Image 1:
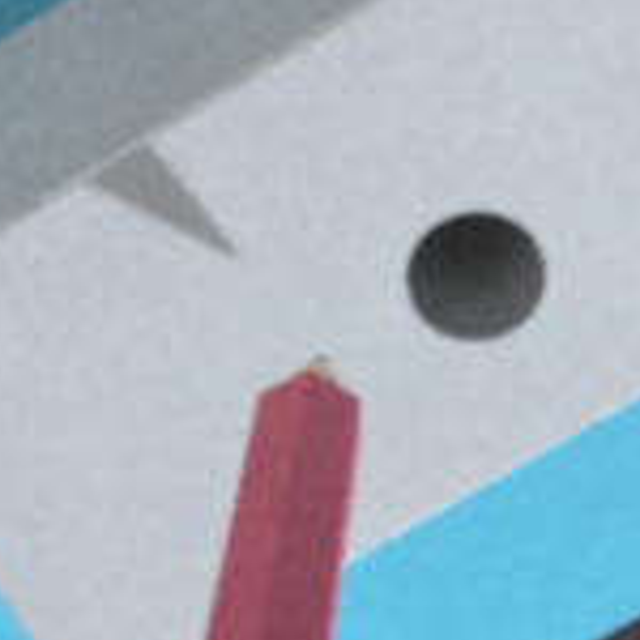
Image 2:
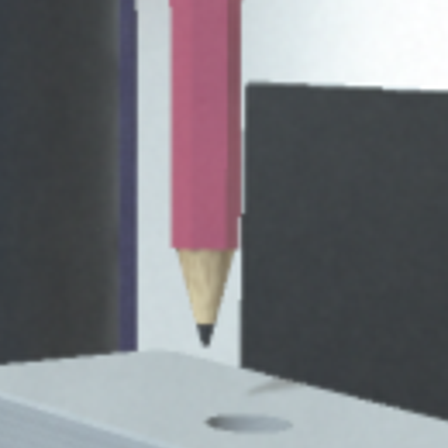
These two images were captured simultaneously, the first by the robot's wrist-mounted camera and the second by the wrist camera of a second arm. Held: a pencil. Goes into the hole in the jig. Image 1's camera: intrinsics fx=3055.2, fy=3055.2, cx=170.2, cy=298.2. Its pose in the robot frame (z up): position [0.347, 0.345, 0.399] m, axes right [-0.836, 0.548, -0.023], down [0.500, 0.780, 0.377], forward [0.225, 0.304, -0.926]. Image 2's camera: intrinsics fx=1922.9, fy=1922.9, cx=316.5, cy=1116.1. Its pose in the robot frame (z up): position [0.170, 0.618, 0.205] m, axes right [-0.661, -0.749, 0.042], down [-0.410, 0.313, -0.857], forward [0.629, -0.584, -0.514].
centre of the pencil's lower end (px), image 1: (320, 361)
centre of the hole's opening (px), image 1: (476, 277)
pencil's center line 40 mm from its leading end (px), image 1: (281, 575)
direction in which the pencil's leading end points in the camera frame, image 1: [0.12, -0.38, 0.92]
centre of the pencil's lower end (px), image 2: (205, 346)
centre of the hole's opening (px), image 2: (248, 423)
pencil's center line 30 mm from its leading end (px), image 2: (205, 110)
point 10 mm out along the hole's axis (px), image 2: (250, 347)
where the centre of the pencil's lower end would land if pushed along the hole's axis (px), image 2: (204, 403)
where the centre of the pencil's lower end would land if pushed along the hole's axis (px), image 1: (318, 326)
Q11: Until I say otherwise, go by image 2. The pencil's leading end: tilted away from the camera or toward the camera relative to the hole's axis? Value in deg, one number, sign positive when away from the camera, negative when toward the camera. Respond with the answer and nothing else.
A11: -5
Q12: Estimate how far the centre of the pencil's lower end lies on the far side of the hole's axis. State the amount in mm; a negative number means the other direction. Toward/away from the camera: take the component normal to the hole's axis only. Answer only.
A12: +13.2
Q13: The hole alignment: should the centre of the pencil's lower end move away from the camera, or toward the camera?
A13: toward
